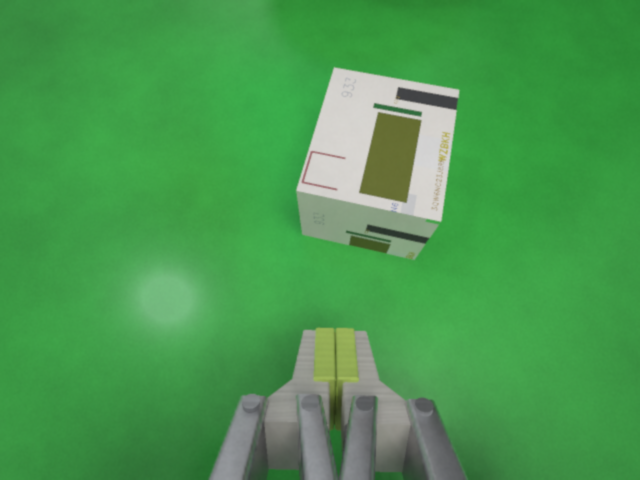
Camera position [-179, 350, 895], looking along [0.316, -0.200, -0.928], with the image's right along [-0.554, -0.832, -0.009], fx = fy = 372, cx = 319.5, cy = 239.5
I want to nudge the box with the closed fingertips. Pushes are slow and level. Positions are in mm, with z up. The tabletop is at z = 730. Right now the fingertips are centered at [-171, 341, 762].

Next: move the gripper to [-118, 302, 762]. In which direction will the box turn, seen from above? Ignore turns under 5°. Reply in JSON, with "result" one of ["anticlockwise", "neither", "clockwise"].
{"result": "clockwise"}

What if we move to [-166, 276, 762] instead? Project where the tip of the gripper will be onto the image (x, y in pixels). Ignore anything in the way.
[465, 244]
